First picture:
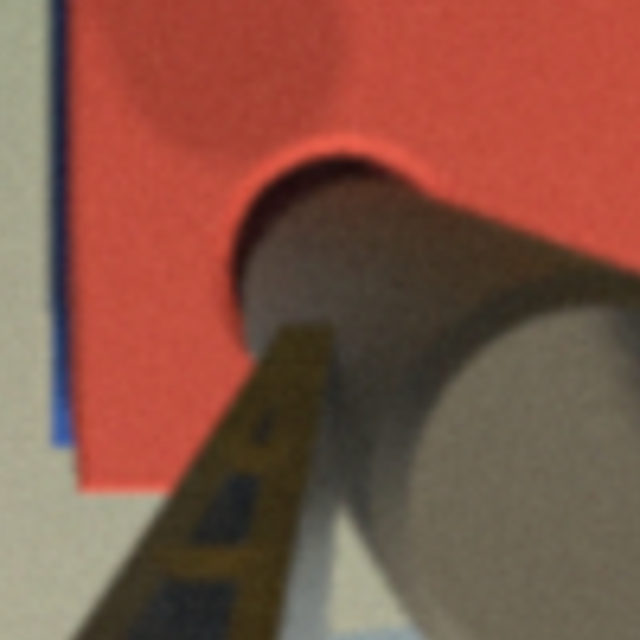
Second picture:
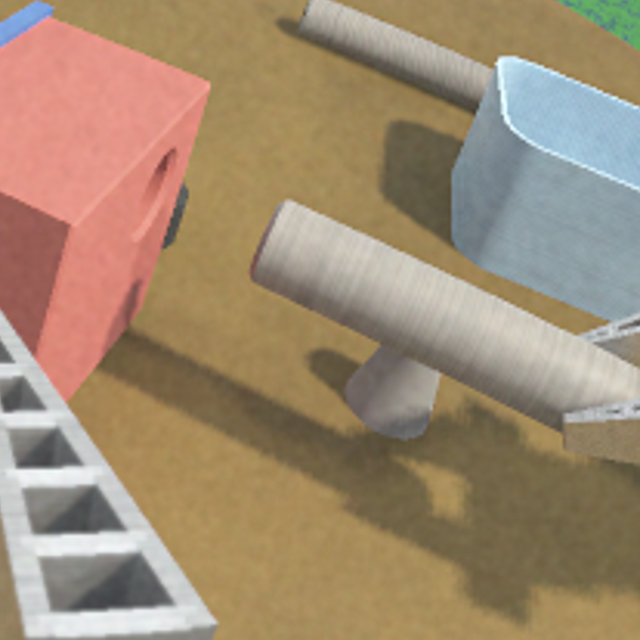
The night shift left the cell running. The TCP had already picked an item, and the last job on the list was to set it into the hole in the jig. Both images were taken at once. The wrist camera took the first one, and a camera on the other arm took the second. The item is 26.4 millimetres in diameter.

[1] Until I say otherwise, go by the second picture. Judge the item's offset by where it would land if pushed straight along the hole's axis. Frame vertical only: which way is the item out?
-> Toward the top
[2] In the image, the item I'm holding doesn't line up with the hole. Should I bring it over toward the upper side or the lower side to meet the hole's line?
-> lower
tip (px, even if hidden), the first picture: (367, 306)
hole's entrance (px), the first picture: (344, 267)
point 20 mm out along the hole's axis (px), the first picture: (365, 281)
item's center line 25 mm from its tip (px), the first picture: (396, 330)
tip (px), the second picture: (264, 238)
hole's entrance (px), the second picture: (154, 195)
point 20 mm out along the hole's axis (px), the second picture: (214, 222)
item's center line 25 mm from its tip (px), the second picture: (340, 274)
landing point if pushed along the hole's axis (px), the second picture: (158, 189)
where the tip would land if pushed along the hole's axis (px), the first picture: (329, 279)
